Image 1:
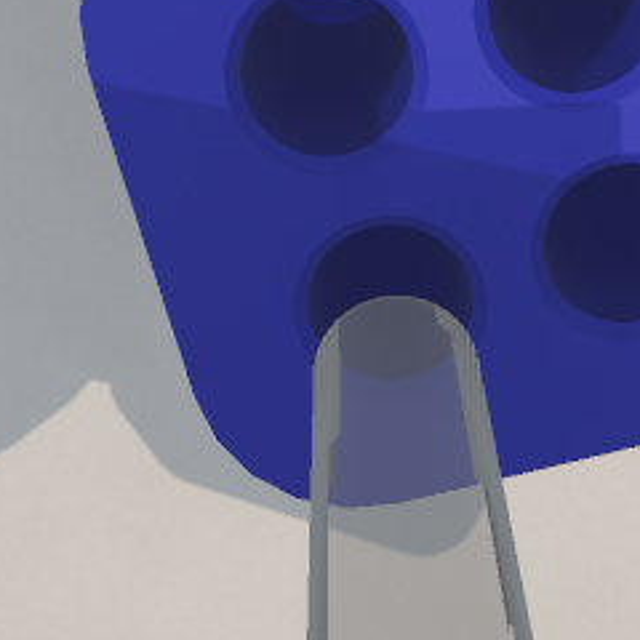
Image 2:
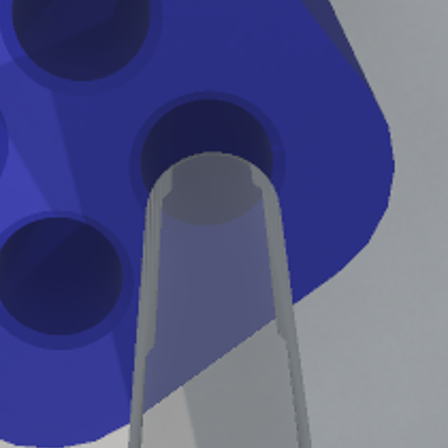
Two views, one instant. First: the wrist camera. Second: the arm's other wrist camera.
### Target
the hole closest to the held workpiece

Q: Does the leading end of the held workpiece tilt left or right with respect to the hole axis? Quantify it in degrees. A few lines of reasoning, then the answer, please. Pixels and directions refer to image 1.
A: Leading end at (396, 369)
30 mm back along its center line: (413, 579)
If it were straight, that would be at (408, 599)
The difference has a component of 6.1 px right
At about 20.21 px/mm, that's 6.1 / 20.21 = 0.3 mm
Its back end leans asin(0.3 / 30) = 1° that way, so its leading end points left
Final answer: 1 deg left
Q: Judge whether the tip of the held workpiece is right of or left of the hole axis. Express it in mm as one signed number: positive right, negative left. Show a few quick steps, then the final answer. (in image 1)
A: Leading end at (396, 369), hole at (390, 308)
Gap along the axis ≈ 10.9 mm
Pushed straight in, it lands at (392, 308)
Its miss has a component of 2.2 px right
Scale that way ≈ 14.68 px/mm
Offset = 2.2 / 14.68 = 0.1 mm
Final answer: 0.1
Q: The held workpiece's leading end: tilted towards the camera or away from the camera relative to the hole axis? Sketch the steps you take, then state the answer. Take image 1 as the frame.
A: If it were straight, the held workpiece would be seen about 22° from end-on
It's seen about 20° from end-on
Its back end leans 22 - 20 = 2° towards the camera, so its leading end points away from the camera
Final answer: Away
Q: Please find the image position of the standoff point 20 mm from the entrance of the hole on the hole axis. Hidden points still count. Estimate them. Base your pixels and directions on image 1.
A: (396, 428)
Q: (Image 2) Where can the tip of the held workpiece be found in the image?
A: (212, 211)
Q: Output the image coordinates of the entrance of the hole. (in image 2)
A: (207, 167)
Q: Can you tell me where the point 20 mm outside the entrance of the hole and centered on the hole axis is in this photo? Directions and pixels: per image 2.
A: (219, 258)
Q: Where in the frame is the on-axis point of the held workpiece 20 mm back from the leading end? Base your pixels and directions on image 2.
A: (215, 320)
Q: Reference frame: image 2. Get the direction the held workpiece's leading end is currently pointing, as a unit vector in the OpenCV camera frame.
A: [0.04, -0.45, 0.89]
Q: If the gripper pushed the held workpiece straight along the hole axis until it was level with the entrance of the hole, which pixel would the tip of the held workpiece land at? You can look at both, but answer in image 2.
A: (206, 165)
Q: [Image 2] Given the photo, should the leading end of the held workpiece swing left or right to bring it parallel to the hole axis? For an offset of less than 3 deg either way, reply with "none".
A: none
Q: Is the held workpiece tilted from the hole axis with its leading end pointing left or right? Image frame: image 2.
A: Right
